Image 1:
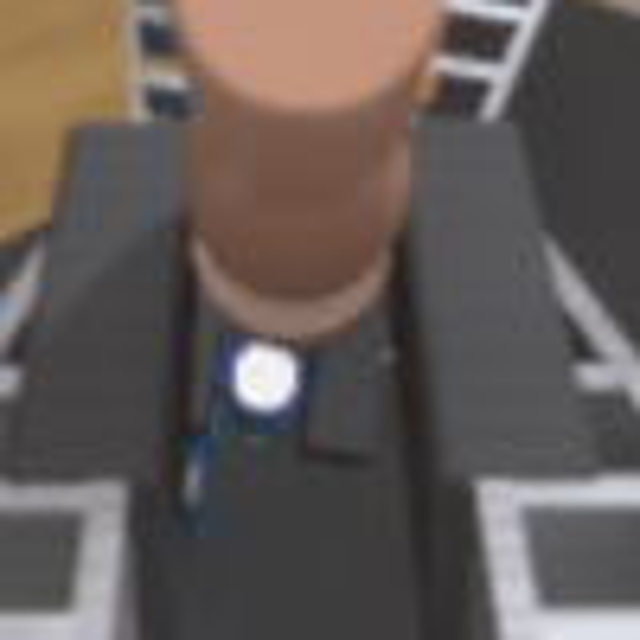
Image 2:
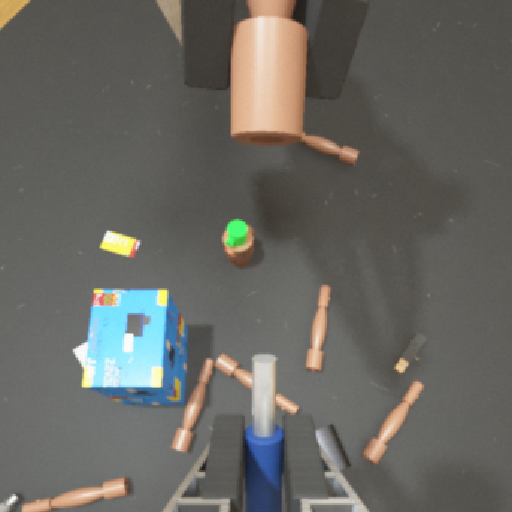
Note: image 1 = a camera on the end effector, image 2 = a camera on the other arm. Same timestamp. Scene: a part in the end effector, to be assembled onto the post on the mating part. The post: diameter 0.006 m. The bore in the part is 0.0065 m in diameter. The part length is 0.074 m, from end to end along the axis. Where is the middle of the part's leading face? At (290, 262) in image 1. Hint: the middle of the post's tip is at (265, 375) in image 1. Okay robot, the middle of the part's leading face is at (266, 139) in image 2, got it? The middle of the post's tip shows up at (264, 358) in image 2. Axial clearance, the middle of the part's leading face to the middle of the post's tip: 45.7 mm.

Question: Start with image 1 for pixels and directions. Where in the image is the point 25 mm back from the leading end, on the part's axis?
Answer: (293, 213)
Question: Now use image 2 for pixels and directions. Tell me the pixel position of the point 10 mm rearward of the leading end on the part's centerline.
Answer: (268, 74)
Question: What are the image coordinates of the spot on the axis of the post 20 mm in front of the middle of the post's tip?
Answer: (264, 275)
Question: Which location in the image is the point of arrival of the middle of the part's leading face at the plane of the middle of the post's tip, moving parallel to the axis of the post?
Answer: (265, 368)
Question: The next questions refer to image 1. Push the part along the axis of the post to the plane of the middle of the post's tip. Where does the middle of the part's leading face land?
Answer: (274, 311)
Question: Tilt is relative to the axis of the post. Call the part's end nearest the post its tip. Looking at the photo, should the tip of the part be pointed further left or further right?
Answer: It should be pointed further left.
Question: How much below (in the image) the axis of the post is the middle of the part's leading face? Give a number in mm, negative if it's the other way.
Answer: -6.2
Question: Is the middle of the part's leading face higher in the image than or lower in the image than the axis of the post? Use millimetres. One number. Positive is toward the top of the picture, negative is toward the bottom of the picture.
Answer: +6.2
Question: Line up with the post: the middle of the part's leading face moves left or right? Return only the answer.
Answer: Left
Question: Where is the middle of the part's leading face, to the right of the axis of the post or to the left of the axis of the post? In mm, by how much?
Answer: 1.0 mm right
